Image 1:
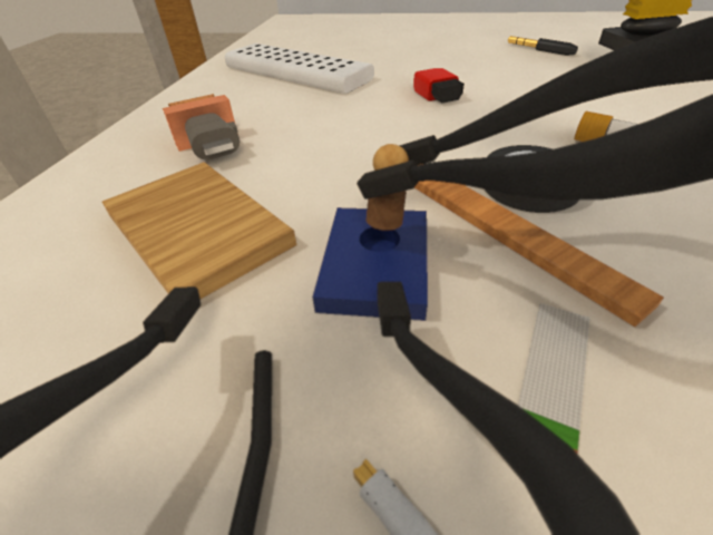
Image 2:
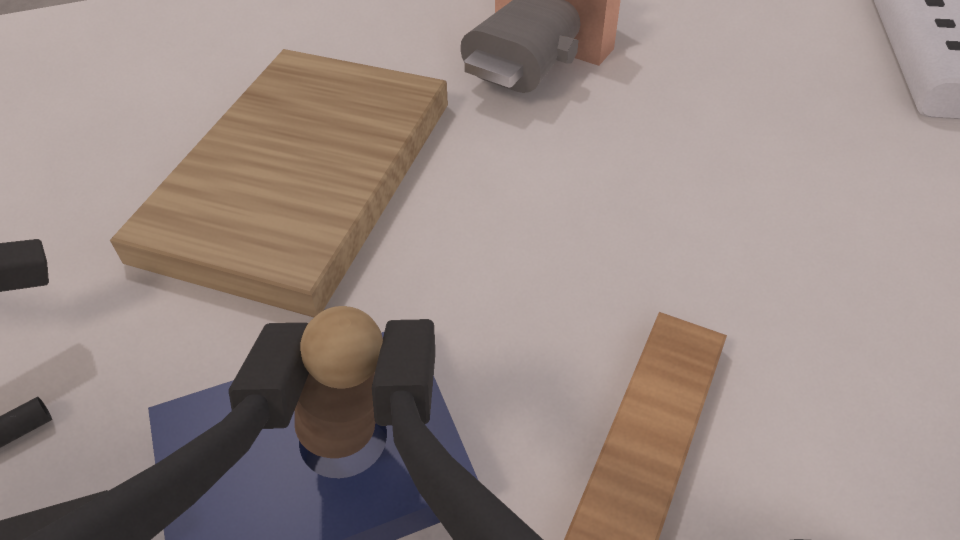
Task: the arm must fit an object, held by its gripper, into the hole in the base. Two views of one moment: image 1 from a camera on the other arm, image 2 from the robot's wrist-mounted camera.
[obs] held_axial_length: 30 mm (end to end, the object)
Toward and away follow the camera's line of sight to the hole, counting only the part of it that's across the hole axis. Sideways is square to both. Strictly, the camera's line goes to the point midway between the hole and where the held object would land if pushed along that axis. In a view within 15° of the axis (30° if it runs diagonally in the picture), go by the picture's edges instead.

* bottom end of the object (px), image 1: (384, 222)
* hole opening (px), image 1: (379, 238)
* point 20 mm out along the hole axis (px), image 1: (379, 197)
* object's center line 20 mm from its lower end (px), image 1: (389, 173)
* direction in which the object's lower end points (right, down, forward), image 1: [-0.06, 0.85, 0.52]
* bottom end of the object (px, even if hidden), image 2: (335, 423)
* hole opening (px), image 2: (343, 437)
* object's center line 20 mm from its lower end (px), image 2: (341, 361)
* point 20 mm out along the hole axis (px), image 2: (325, 379)
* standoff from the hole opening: 8.8 mm
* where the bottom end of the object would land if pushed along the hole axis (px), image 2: (342, 446)
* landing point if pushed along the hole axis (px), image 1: (384, 239)
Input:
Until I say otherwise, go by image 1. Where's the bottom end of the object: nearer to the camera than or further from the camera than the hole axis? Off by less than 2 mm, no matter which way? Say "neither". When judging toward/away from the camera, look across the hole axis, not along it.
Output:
neither
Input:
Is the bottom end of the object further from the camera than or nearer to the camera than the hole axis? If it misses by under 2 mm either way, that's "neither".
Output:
neither
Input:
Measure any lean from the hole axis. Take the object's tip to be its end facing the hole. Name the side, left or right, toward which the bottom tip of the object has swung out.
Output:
left
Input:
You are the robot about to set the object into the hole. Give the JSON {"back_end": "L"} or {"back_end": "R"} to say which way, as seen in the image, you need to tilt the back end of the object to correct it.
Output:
{"back_end": "L"}
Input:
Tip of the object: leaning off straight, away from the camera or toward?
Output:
Toward
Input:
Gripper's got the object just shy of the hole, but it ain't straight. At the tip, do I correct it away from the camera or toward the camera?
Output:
Away
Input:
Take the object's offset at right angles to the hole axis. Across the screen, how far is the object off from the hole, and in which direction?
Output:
1.8 mm to the right
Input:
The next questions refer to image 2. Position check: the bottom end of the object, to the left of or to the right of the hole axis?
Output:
left
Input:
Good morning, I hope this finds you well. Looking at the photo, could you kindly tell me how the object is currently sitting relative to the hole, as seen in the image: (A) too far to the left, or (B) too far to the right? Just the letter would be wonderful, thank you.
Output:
A
